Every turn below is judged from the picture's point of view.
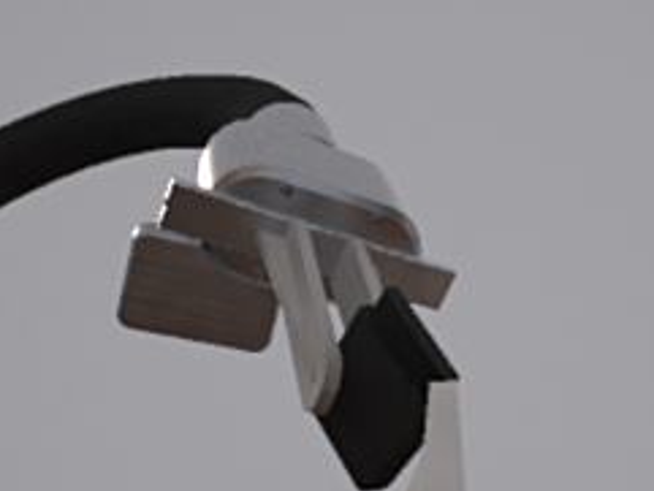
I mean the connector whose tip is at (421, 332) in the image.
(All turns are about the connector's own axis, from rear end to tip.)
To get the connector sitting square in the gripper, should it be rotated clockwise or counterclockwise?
clockwise
